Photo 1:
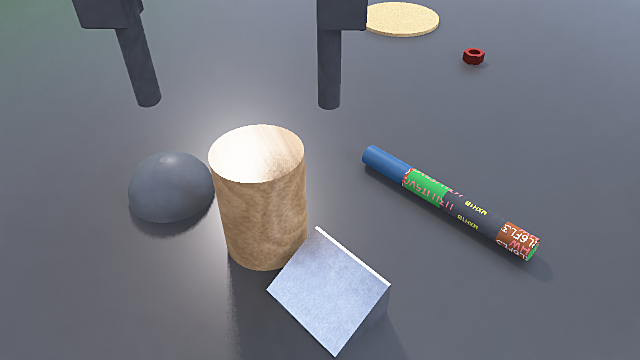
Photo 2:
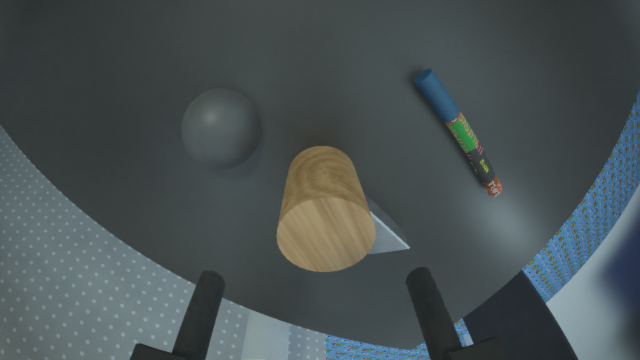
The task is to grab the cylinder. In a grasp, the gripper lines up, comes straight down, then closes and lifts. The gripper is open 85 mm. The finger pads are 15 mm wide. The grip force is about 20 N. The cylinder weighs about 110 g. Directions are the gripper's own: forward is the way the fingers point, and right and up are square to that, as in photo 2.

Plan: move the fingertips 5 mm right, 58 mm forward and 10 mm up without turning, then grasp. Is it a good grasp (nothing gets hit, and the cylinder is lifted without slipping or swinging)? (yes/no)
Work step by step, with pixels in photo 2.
Open fingertips: [254, 197] and [389, 195]
Their height above the table: 48 mm
Way in: clear.
The fingers overlap it by 26 mm from their tips.
Width at the pads: 51 mm
Once gripped, the pads press on it about 20° from head-on.
Weight: about 110 g
Center of mass: [323, 203], 12 mm horizontally from the middle of where it's gripped
The pads can hold that.
Answer: yes

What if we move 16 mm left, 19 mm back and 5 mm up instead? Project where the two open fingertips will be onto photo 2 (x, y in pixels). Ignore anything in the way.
[178, 302] and [385, 309]

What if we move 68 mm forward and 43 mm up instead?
[243, 142] and [383, 140]
